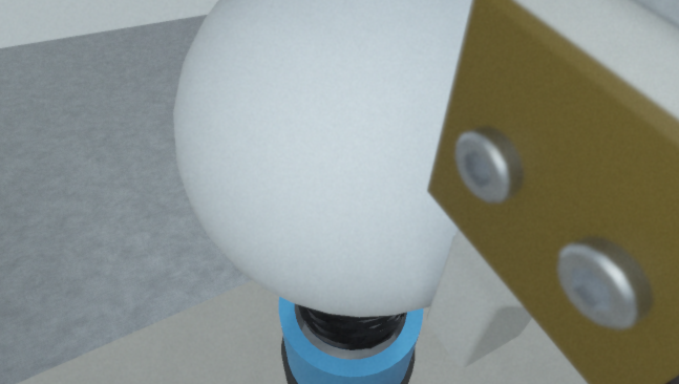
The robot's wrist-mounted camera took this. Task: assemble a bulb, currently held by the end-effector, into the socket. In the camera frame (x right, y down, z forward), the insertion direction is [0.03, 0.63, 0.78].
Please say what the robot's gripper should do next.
It's lined up and straight, so guide it straight in.
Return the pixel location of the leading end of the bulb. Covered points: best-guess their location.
(351, 298)
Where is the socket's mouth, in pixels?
(350, 302)
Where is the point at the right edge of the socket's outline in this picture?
(407, 307)
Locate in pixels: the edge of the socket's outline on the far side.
(353, 253)
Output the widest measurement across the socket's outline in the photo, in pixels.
113
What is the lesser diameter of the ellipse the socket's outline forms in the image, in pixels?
105
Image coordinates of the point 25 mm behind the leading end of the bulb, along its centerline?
(354, 243)
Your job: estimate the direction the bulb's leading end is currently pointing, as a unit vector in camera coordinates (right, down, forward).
[0.03, 0.62, 0.78]
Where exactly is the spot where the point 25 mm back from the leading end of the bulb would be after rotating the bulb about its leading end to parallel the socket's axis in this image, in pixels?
(354, 243)
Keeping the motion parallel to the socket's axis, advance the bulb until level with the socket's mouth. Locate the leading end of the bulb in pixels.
(351, 302)
